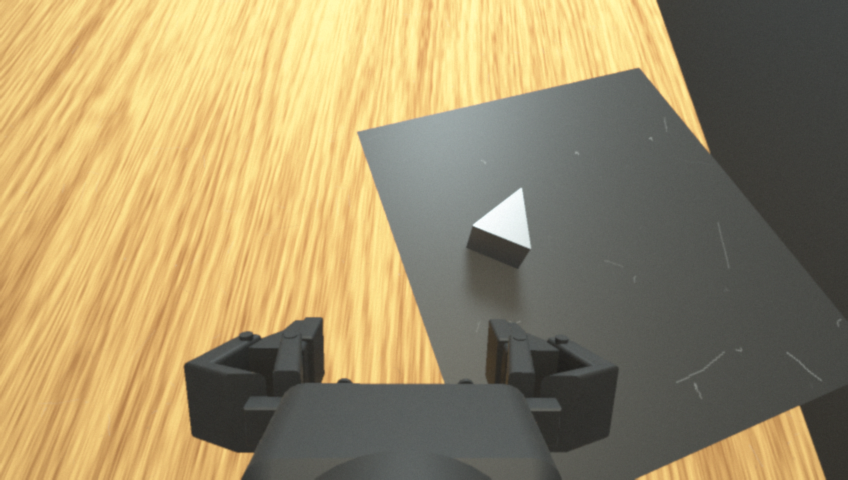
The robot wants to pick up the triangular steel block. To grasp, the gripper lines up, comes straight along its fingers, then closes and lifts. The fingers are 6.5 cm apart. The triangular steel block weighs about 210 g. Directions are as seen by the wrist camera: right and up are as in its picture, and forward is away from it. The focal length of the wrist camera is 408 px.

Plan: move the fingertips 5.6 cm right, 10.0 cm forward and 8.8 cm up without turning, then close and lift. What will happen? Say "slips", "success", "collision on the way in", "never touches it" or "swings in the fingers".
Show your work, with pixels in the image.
Open fingertips: [448, 168] and [548, 171]
Their height above the table: 4.9 cm
Way in: clear.
Between the pads: nothing. They close 1.4 cm to the side of it.
Answer: never touches it
